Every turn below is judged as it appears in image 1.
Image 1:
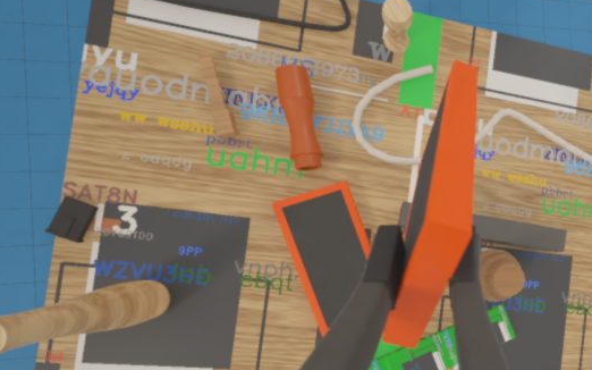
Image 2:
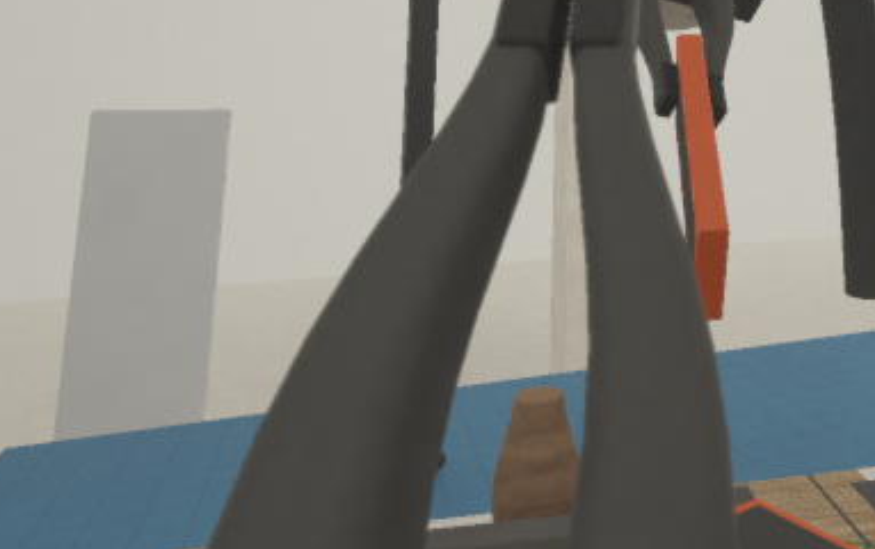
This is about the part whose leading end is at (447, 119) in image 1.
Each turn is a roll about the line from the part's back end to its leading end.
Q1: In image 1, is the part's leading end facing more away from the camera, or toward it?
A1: away

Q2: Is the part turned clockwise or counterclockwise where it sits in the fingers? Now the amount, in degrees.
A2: clockwise, 21°

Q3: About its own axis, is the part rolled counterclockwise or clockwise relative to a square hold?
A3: clockwise
